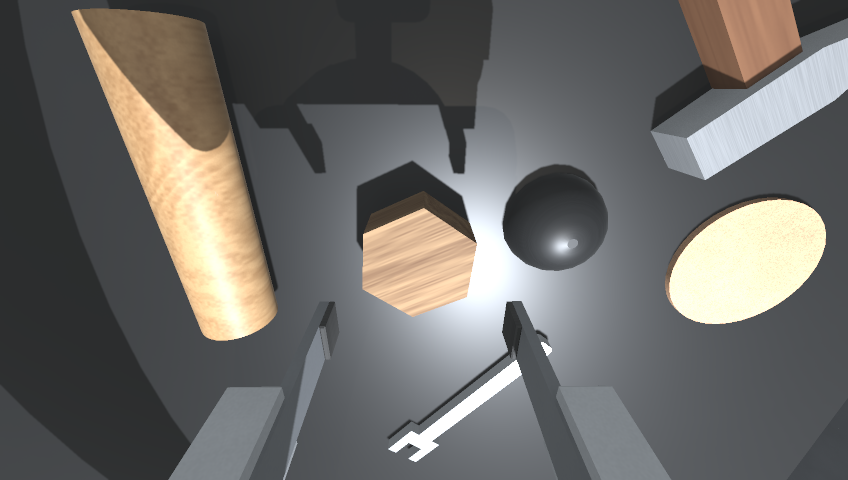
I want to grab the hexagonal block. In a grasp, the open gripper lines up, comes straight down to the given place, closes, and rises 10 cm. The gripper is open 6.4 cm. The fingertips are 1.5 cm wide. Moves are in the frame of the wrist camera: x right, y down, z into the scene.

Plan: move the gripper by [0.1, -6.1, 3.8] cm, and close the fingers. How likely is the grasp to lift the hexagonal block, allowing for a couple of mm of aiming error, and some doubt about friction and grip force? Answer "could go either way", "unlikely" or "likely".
unlikely
